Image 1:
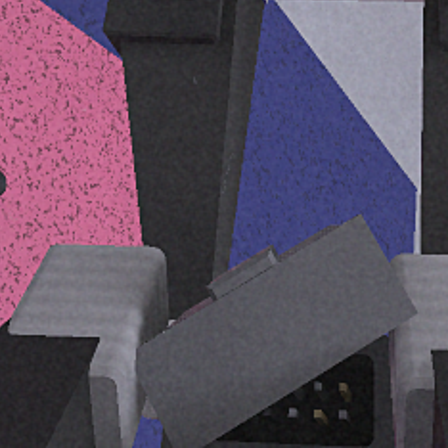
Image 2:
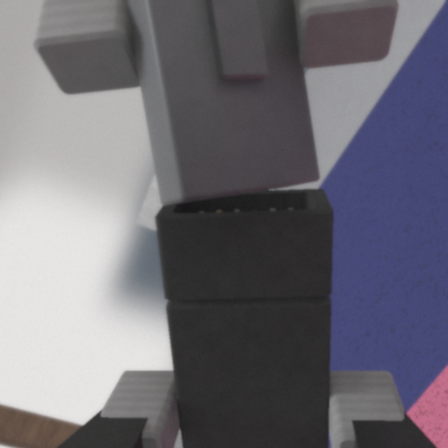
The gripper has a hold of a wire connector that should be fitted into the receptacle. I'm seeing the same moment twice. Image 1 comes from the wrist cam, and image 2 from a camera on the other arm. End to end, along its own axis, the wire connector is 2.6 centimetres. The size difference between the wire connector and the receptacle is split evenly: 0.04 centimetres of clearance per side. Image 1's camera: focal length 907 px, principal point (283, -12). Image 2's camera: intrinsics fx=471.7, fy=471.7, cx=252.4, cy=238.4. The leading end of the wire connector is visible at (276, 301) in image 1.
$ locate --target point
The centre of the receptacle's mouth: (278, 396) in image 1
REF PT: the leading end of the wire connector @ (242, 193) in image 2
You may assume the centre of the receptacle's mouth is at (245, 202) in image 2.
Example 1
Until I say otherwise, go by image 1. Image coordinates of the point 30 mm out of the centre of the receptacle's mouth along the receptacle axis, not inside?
(225, 342)
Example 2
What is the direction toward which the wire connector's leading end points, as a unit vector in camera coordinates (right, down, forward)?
[0.00, 0.25, 0.97]
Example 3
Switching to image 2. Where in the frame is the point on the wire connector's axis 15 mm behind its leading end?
(221, 63)
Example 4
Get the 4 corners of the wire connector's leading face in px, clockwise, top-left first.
(159, 206), (182, 200), (323, 180), (288, 186)
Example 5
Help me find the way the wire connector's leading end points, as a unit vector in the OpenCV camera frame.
[0.16, 0.98, 0.07]
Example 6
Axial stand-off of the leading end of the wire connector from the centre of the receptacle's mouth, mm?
3.6 mm
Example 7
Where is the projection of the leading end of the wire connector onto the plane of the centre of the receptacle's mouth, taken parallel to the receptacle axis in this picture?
(244, 221)
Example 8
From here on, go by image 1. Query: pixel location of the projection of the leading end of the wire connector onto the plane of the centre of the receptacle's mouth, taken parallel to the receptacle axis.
(280, 309)
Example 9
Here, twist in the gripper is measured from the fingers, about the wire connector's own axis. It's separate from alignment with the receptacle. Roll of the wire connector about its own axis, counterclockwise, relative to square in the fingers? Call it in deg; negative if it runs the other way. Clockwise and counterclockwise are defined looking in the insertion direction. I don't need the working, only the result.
31
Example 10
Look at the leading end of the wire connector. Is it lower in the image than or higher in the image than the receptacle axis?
higher
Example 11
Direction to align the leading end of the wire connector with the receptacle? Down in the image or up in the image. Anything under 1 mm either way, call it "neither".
down
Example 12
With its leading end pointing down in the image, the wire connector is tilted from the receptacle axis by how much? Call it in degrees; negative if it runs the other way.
-17
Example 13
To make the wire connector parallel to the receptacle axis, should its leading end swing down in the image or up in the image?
down
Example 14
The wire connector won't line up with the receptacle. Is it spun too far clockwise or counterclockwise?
It's spun 32° too far counterclockwise.
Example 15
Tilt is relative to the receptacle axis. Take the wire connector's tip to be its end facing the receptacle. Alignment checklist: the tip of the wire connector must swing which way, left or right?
right
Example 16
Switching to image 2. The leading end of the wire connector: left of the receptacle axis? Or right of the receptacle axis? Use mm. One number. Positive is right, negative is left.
-0.2
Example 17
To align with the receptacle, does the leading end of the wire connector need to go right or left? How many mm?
0.2 mm right
